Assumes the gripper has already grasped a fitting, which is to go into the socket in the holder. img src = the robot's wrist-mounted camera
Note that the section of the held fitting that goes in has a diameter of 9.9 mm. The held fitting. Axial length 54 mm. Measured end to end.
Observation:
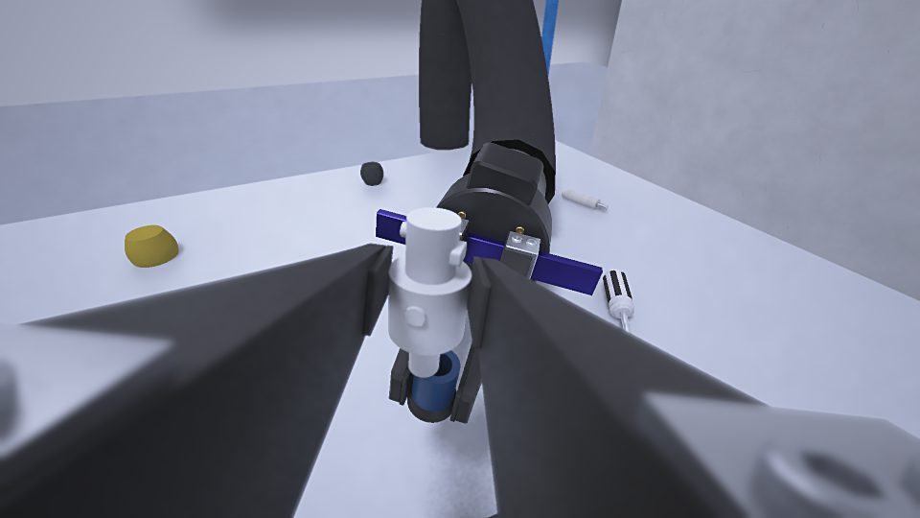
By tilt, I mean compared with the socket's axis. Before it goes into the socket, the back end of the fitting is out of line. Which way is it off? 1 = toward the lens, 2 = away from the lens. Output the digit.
2

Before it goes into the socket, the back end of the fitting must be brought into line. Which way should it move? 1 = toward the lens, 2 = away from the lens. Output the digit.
1

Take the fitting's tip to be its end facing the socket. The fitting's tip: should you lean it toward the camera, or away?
away

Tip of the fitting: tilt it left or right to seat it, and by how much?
Left by 3°

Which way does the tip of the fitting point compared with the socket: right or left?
Right

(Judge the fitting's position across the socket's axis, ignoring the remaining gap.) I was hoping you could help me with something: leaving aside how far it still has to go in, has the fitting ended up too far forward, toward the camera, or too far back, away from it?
forward

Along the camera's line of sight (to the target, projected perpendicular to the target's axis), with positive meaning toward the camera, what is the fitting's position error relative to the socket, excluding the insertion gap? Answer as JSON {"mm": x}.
{"mm": 7}

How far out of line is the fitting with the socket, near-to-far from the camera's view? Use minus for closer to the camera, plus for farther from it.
-7 mm

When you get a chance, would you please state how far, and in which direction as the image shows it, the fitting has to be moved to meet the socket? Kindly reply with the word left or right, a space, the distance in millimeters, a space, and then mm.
right 5 mm

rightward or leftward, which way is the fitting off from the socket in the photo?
leftward
